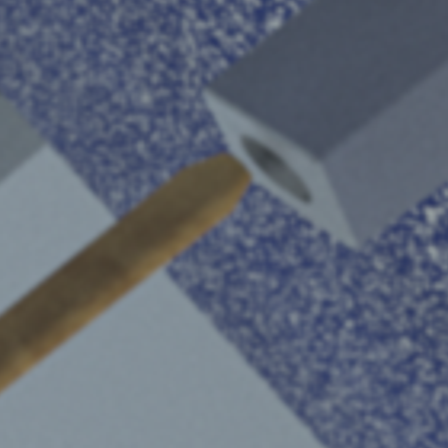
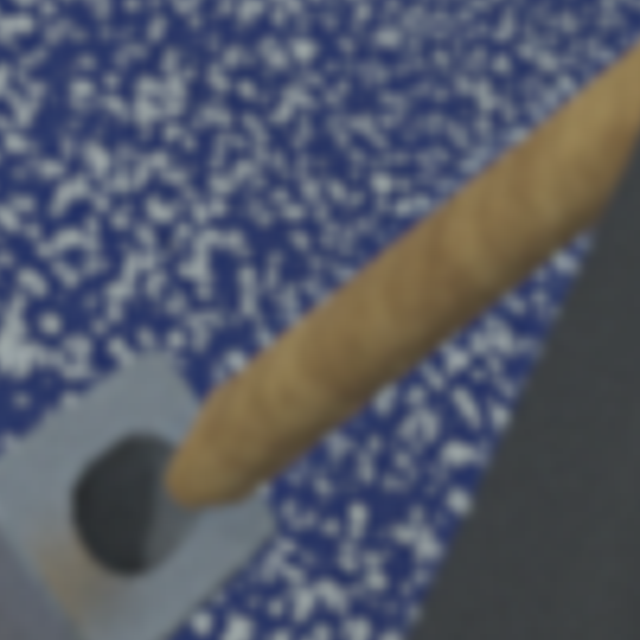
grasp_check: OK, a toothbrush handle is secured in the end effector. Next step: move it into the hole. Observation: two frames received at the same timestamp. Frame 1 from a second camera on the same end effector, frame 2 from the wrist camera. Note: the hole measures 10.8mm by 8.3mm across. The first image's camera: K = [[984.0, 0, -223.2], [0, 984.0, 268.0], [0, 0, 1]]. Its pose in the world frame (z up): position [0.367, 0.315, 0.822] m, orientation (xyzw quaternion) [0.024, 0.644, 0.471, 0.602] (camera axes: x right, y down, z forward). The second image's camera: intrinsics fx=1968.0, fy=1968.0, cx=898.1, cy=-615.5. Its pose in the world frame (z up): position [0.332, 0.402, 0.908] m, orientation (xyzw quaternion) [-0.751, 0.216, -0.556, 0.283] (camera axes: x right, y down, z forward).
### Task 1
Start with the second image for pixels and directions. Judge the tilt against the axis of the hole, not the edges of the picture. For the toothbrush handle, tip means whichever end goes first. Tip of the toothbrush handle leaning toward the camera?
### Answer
No
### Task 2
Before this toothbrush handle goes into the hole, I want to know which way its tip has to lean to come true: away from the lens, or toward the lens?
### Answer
Toward the lens
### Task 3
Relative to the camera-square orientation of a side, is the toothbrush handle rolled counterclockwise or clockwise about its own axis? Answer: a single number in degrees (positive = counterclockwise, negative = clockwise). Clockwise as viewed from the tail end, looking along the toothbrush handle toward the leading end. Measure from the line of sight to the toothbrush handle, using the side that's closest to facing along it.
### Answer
25
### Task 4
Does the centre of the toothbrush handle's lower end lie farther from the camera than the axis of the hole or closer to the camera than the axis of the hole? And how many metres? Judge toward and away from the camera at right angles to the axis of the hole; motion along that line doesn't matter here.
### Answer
0.0027 m farther
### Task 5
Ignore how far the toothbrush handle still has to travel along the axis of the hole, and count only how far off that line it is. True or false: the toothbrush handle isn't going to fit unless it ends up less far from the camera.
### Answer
True
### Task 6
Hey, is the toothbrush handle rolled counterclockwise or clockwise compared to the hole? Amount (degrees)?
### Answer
23° counterclockwise
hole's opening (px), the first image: [274, 168]
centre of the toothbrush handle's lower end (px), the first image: [237, 165]
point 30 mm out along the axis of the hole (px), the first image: [53, 341]
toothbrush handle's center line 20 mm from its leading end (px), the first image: [91, 280]
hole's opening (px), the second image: [137, 502]
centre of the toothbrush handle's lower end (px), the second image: [194, 473]
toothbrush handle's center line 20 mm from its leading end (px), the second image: [386, 320]
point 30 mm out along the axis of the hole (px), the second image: [432, 249]
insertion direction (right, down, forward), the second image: [-0.71, 0.67, 0.22]
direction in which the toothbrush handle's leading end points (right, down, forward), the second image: [-0.72, 0.65, 0.26]
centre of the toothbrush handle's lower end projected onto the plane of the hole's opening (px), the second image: [172, 492]
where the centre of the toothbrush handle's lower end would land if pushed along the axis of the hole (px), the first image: [255, 151]
